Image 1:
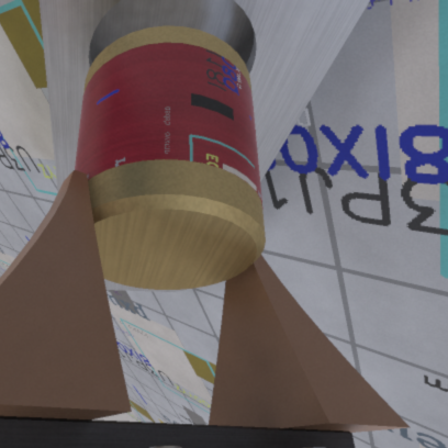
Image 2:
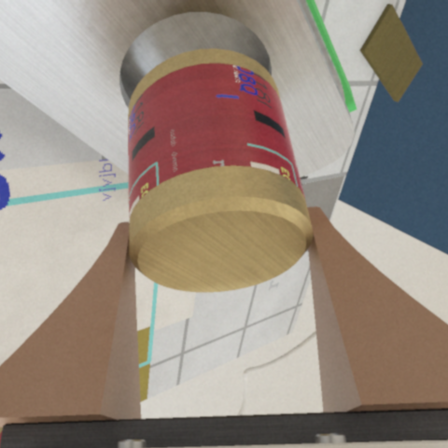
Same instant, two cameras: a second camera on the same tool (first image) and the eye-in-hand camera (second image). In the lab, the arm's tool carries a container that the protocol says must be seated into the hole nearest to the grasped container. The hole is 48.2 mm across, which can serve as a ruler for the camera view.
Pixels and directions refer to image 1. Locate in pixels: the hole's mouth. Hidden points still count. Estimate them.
(171, 63)
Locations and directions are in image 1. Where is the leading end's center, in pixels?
(166, 94)
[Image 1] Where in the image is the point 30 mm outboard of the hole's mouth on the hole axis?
(175, 145)
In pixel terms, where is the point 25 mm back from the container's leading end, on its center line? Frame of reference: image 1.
(165, 167)
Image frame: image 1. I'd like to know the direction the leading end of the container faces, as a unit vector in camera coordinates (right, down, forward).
[0.04, -0.91, 0.42]
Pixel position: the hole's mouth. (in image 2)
(195, 86)
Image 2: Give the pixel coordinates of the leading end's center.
(203, 113)
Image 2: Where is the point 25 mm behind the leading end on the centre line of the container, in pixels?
(211, 178)
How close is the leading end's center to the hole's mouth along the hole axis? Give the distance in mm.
13 mm
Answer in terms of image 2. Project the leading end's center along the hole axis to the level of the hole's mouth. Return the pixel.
(201, 84)
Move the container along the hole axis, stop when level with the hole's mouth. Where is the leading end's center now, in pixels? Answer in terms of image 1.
(165, 61)
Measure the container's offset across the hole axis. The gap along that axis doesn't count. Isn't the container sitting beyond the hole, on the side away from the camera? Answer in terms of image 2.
No
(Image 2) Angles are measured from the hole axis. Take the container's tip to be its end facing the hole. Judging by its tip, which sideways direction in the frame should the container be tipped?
Right
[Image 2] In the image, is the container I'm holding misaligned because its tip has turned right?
No
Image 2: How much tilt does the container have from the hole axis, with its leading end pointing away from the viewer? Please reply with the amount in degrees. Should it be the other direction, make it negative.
1.2
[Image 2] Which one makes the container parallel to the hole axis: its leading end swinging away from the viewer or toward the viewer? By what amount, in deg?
1.2° toward
